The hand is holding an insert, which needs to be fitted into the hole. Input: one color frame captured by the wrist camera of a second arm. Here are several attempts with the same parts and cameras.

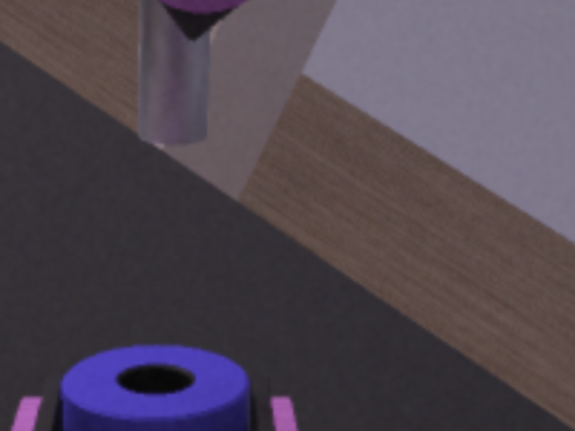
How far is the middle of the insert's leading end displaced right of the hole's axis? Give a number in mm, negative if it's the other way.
2.2
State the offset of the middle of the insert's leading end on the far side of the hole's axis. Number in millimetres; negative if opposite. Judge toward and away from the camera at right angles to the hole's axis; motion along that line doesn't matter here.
0.7
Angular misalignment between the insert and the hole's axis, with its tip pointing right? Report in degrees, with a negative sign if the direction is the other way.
-1.7
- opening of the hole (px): (155, 378)
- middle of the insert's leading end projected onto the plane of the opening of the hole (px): (173, 376)

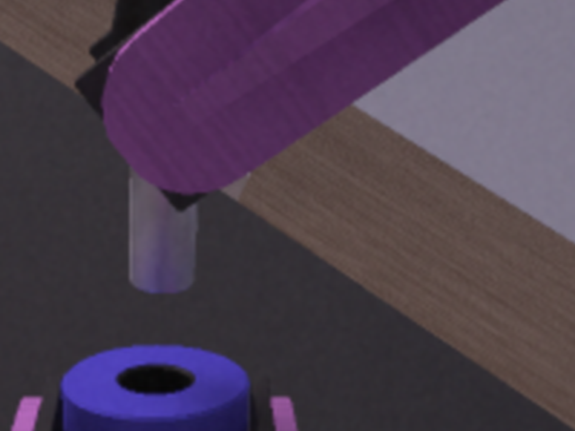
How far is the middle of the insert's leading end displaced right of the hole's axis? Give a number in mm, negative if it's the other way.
0.8
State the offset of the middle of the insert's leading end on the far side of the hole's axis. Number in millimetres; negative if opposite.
2.3
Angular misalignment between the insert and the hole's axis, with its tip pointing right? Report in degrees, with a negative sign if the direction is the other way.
-1.8
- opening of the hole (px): (155, 378)
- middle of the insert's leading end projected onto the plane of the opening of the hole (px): (162, 371)

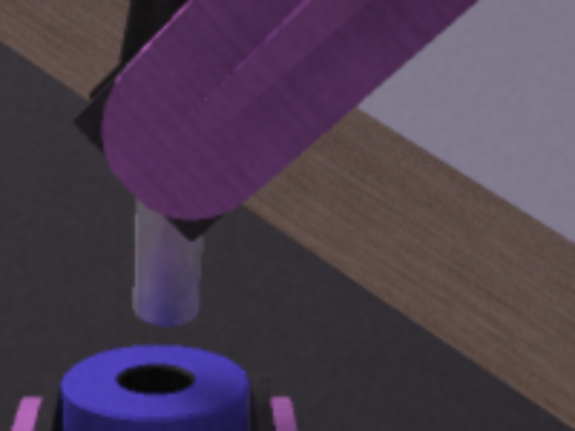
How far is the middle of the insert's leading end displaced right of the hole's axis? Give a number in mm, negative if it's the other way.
1.4
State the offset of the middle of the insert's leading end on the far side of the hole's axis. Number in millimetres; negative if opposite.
1.4
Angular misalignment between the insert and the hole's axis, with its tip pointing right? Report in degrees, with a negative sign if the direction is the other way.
-2.1
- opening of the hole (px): (155, 378)
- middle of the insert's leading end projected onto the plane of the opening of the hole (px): (166, 374)

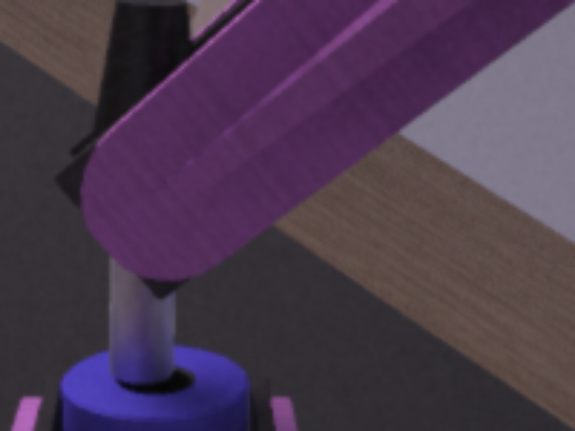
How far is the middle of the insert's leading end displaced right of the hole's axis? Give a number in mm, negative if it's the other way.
-1.8
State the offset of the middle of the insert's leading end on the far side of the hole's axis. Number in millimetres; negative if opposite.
-0.1
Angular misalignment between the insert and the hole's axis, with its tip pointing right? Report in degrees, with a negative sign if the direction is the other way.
-2.4
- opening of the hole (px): (155, 378)
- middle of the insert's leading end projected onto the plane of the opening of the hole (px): (141, 379)
